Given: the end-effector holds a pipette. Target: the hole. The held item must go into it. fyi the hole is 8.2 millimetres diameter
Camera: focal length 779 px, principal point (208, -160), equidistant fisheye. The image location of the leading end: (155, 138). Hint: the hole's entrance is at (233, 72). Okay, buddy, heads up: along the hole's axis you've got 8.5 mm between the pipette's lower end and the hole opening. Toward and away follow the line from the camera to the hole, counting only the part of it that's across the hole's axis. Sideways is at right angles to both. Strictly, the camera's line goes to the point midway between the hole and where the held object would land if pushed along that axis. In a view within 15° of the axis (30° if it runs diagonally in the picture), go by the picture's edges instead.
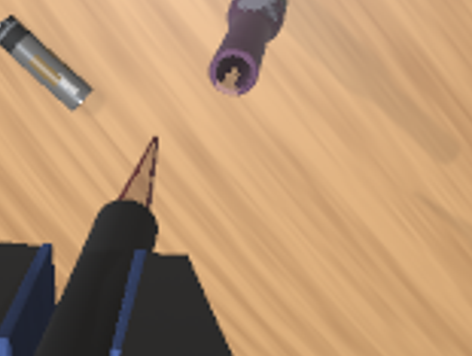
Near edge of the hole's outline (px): (241, 57)
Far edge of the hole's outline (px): (225, 87)
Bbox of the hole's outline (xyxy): [215, 55, 251, 89]
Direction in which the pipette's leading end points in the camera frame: [0.03, 0.09, 1.00]
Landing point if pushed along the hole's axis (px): (162, 127)

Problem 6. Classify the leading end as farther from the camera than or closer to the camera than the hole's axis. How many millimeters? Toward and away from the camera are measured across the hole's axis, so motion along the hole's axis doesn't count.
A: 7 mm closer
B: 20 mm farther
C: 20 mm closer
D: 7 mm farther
B

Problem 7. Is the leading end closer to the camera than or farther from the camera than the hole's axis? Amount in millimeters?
Farther, 20 mm

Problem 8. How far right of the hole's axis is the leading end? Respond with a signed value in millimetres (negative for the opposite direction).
-9

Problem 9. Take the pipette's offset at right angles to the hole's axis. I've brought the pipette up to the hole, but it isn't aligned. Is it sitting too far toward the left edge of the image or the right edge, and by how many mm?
The left edge, 9 mm

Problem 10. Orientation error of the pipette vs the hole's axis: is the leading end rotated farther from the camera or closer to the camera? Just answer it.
Farther

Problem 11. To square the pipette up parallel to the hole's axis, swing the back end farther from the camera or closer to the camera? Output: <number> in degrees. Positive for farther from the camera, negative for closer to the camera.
4

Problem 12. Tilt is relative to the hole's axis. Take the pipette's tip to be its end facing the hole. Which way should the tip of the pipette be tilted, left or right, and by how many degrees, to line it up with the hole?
Right, 4 degrees

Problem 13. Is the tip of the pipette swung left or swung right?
It's swung left.
